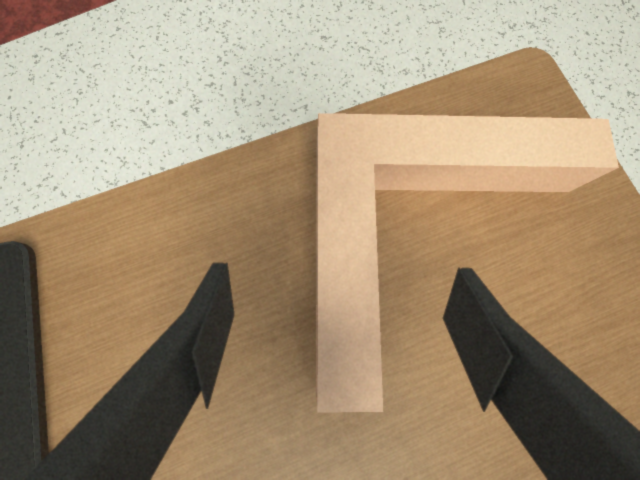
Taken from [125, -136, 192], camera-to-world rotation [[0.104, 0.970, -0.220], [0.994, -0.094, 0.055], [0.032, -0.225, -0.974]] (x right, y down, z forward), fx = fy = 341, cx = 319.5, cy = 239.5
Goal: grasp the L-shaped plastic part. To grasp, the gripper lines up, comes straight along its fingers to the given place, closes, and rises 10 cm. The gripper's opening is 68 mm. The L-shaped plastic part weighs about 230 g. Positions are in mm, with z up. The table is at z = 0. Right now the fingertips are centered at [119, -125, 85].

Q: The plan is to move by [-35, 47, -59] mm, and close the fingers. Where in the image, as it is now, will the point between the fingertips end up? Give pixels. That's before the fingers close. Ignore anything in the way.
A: [413, 222]

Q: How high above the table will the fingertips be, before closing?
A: 26 mm

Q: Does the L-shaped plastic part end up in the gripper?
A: No.

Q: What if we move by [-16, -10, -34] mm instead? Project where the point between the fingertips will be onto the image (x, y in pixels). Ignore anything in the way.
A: [306, 262]

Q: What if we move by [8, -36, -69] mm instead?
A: [257, 326]
